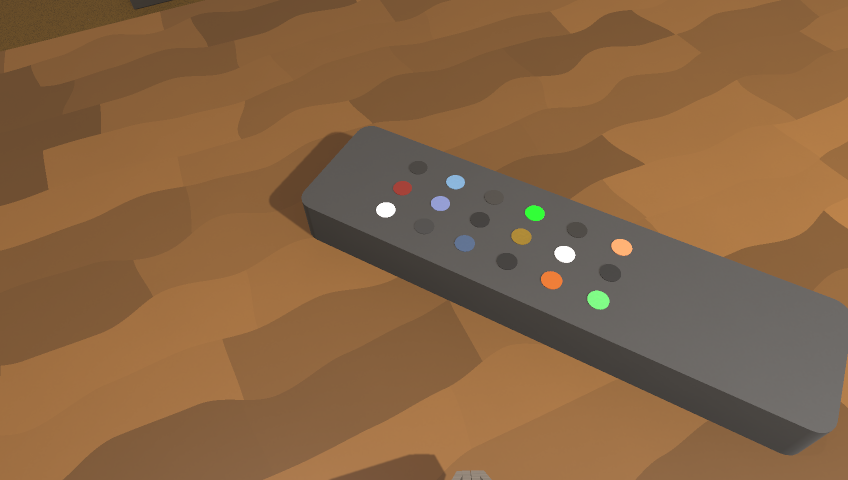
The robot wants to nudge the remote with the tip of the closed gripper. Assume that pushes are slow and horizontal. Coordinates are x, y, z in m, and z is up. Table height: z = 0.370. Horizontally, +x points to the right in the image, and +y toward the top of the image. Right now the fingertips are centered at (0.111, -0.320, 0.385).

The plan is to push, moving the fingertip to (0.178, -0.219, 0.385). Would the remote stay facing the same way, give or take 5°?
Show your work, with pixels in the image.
The push goes from (470, 479) to (634, 199).
In the image, it goes mostly up.
The center of mass is at (549, 266). Projected to the push's height, it's at (551, 258).
The push's line passes right of the center of mass.
Pushing up, right of the center of mass, turns it counterclockwise.
Answer: No

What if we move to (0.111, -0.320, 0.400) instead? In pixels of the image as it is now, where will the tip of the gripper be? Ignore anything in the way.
(472, 463)

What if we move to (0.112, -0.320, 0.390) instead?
(474, 473)
